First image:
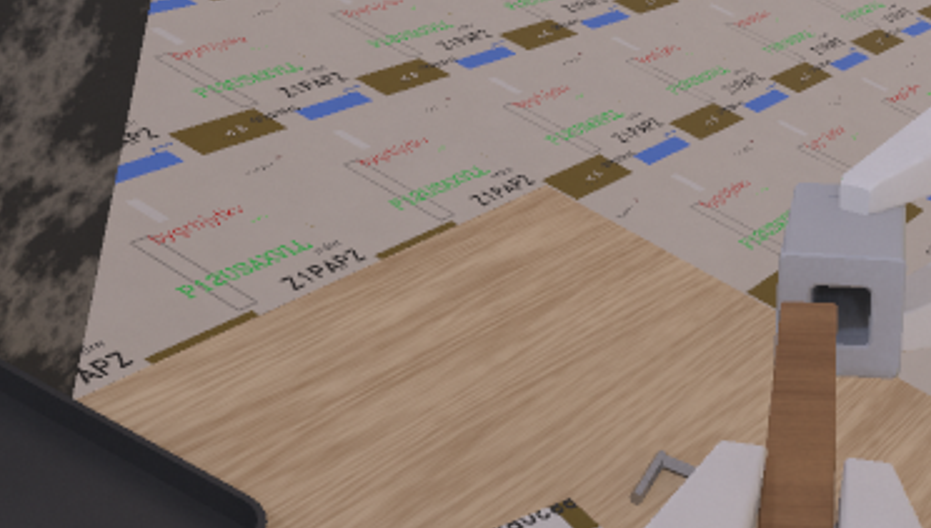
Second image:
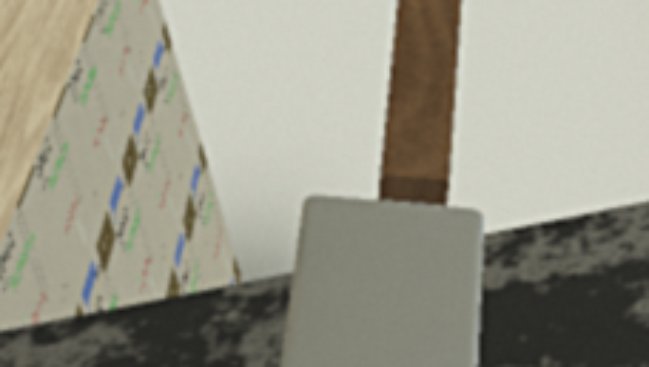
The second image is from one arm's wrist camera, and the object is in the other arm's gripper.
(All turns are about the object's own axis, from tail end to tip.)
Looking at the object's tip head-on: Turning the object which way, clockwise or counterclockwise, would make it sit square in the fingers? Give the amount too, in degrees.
Counterclockwise, 5°

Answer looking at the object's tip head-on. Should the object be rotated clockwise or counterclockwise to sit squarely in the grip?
Counterclockwise
